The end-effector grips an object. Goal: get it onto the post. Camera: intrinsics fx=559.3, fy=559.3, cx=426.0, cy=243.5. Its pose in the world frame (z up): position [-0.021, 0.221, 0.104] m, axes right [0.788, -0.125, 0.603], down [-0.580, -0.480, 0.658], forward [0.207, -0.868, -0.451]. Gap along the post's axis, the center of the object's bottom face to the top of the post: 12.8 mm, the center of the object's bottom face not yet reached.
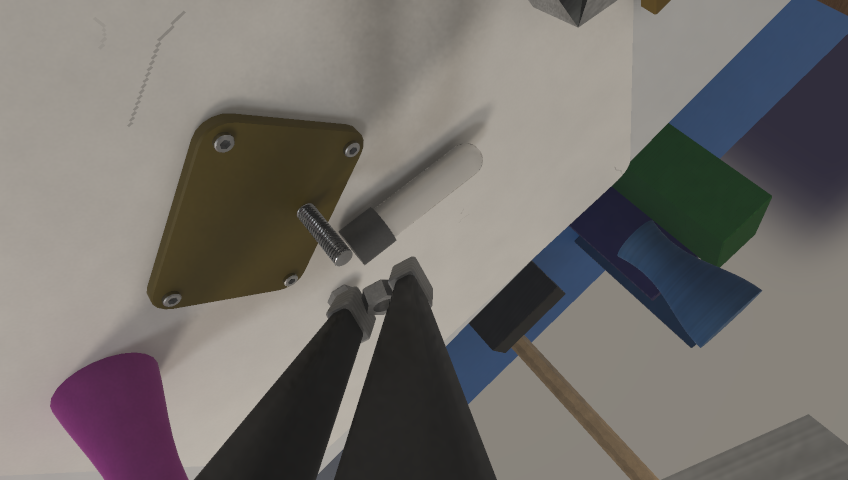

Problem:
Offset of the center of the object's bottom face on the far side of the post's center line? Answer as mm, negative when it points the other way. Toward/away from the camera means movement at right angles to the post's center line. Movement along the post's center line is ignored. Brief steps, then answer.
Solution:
Leading end at (379, 289), post at (344, 258)
Gap along the axis ≈ 12.8 mm
Pushed straight on, it lands at (352, 256)
Its miss has a component of 3.7 px farther from the camera
Scale that way ≈ 1.87 px/mm
Offset = 3.7 / 1.87 = 2.0 mm
Answer: 2.0
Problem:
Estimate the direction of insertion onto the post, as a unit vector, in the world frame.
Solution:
[0.00, 0.00, -1.00]
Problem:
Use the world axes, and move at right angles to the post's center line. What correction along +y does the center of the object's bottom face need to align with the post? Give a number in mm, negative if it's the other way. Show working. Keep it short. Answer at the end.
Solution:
Move right ≈ -2.2 mm, along [1.00, 0.10, 0.00]
Move farther from the camera ≈ -2.0 mm, along [0.10, -1.00, 0.00]
y: -2.2 × 0.1 + -2.0 × -1.0 = 1.8 mm
Answer: 1.8
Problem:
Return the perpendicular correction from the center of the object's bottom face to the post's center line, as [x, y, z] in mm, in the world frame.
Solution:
[-2.4, 1.7, 0.0]
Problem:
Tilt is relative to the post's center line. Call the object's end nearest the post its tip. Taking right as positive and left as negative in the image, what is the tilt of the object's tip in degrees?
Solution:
16°
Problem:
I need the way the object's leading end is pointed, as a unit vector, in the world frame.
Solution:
[0.28, 0.02, -0.96]
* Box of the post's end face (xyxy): [335, 250, 353, 266]
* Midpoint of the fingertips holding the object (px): (384, 293)
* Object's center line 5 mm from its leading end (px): (385, 305)
